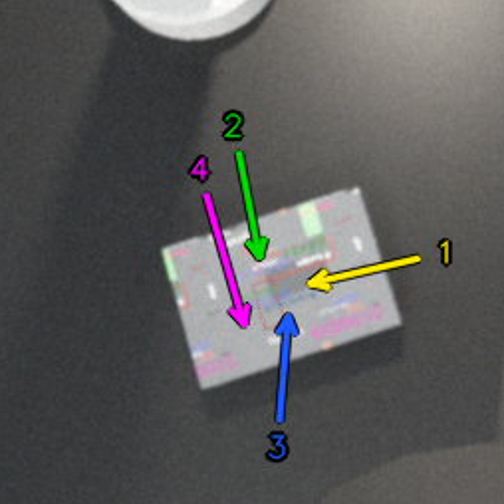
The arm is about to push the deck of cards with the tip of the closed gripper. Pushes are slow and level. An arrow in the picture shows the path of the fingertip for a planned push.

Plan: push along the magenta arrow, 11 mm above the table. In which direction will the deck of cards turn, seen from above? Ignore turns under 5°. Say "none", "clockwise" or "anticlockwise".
anticlockwise
